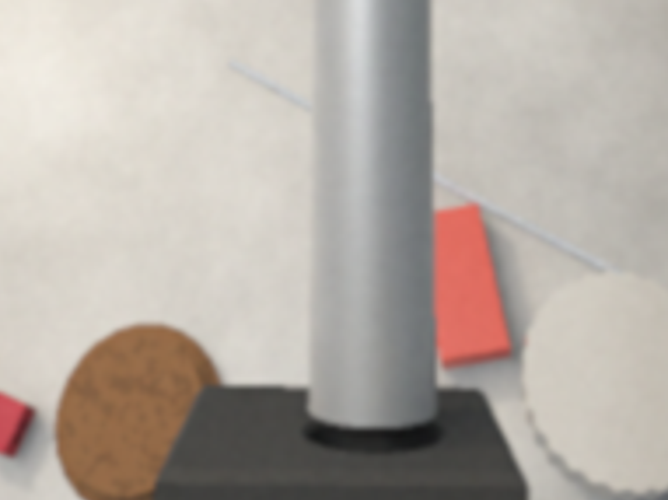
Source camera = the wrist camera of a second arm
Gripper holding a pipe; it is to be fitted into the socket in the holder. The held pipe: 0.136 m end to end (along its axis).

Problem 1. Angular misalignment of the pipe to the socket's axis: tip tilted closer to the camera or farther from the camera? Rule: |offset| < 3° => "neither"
neither
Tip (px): [373, 408]
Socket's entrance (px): [373, 431]
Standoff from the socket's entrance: 2 mm
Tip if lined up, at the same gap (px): [373, 408]
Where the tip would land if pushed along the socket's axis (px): [373, 431]
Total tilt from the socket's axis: 0°
